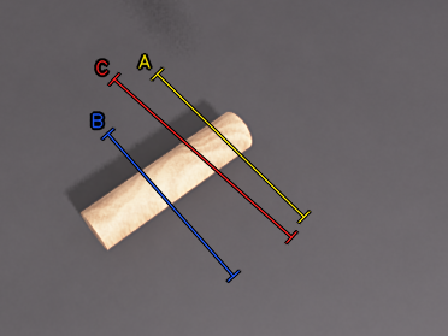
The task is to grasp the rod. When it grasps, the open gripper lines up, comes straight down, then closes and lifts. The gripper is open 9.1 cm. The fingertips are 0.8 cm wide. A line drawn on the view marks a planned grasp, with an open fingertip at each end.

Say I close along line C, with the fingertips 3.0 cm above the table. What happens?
The fingers miss it, and close on air.
